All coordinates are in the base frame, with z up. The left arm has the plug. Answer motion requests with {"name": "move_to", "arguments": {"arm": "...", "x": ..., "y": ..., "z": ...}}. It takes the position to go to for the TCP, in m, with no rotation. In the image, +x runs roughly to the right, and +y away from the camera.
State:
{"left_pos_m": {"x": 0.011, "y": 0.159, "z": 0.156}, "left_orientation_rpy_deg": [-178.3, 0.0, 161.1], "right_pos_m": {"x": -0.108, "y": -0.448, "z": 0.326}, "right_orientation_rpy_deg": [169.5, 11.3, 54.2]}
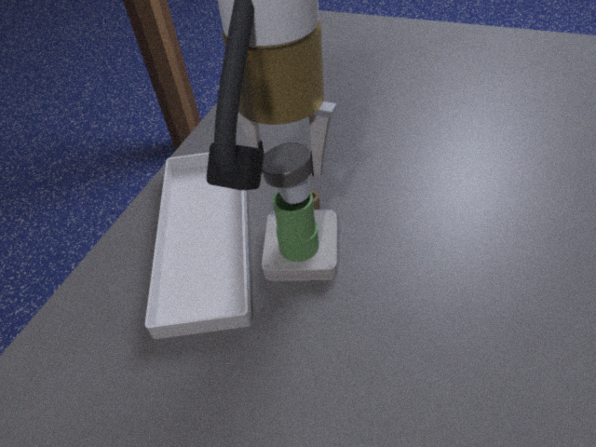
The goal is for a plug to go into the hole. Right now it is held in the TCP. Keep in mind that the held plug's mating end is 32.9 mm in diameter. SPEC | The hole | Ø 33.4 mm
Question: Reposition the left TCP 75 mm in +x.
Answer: {"name": "move_to", "arguments": {"arm": "left", "x": 0.086, "y": 0.159, "z": 0.156}}
